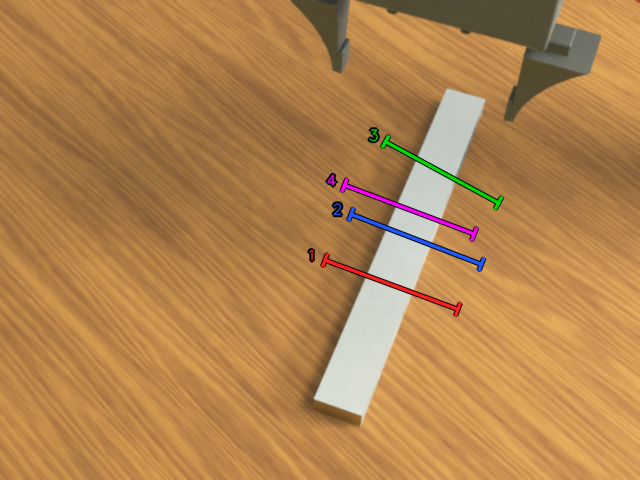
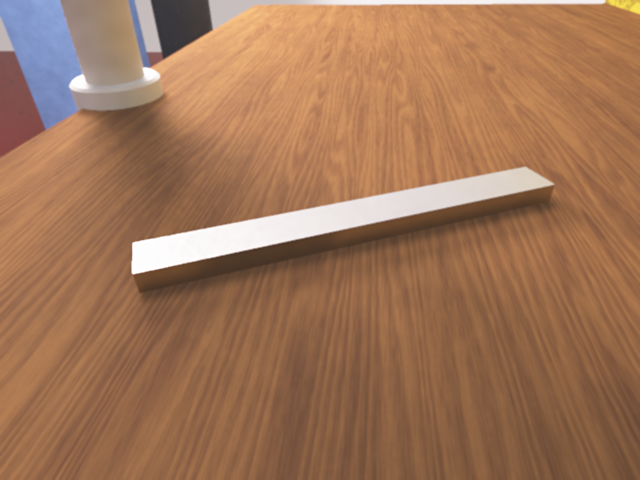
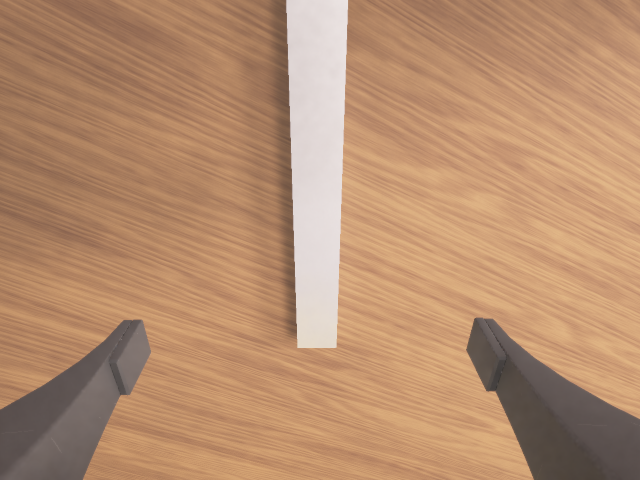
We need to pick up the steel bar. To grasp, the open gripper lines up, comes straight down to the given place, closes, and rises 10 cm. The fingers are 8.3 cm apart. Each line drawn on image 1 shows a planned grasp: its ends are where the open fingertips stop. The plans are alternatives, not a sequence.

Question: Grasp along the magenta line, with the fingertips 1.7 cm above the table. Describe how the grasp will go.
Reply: The fingers miss it, and close on air.

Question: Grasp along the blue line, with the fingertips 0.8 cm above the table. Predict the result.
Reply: It's held firmly, and lifts cleanly.
